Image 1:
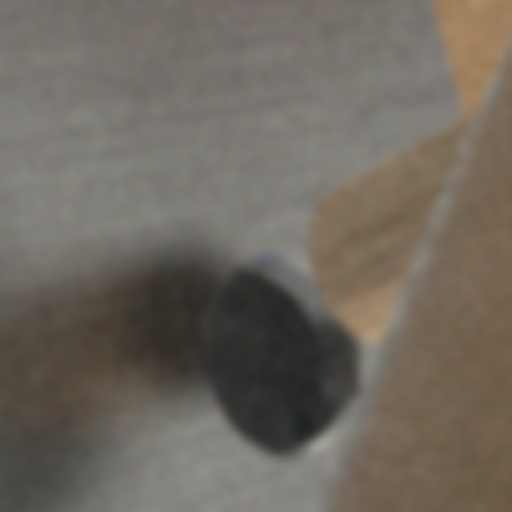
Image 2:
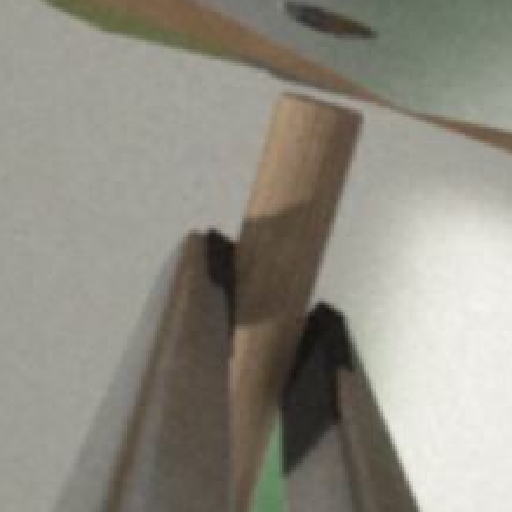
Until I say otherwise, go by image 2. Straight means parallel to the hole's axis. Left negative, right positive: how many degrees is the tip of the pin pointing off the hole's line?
-3°
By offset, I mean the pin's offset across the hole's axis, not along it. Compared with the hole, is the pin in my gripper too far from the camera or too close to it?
It's too far from the camera.
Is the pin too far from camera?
Yes
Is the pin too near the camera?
No
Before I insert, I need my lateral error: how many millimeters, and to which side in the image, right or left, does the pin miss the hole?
2.6 mm, right
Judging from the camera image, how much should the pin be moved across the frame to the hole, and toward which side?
2.6 mm toward the left
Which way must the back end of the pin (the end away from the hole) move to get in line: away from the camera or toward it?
Toward it
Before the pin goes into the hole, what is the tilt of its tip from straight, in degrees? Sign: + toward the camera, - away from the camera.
+5°
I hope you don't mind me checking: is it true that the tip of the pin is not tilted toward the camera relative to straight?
No
